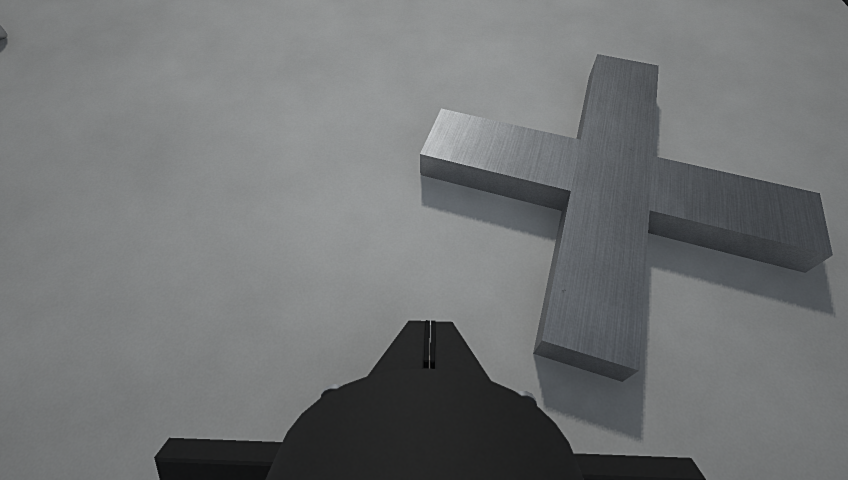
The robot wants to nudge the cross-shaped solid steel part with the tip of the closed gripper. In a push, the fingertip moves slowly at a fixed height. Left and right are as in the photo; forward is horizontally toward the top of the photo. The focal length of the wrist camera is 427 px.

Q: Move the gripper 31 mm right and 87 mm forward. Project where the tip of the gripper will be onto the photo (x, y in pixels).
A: [501, 144]

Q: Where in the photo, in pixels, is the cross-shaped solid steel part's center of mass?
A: [607, 183]

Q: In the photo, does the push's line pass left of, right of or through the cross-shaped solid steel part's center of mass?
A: Left of it

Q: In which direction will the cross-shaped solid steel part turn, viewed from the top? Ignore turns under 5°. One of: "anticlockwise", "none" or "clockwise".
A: clockwise
